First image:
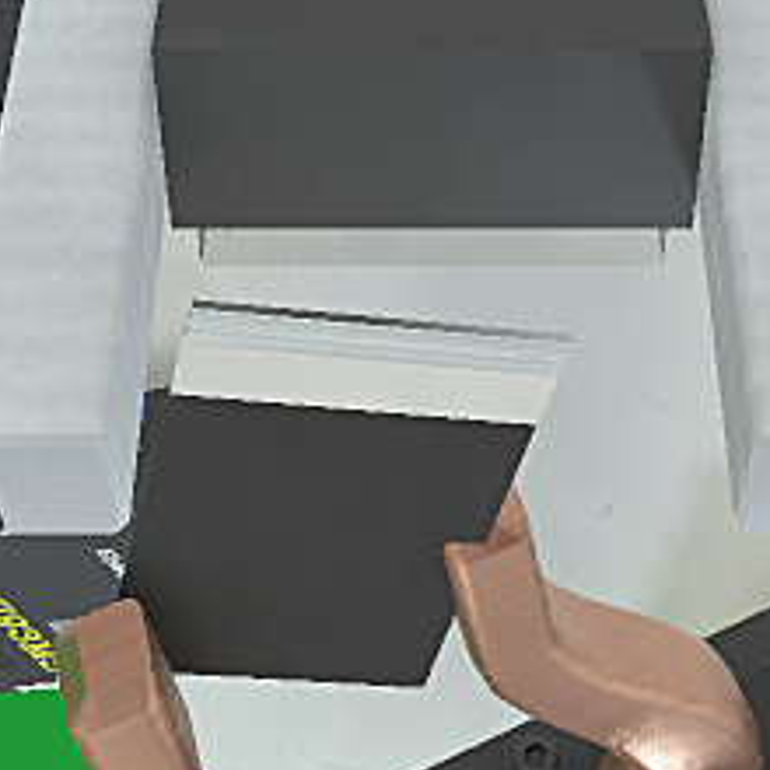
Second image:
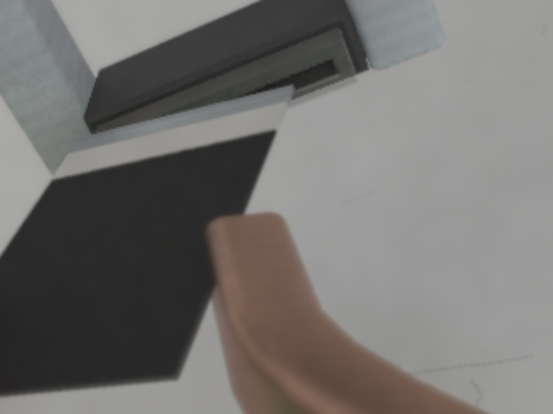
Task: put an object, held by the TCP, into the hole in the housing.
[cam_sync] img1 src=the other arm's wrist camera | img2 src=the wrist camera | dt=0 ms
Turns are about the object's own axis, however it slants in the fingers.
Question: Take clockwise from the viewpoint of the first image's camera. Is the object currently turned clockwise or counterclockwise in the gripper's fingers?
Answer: clockwise
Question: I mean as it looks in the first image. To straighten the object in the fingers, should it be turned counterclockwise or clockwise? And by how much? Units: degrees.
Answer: counterclockwise, 17.7°
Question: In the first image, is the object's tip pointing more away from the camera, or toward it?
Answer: toward
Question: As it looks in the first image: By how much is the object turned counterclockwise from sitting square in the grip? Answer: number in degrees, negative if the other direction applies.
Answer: -17.7
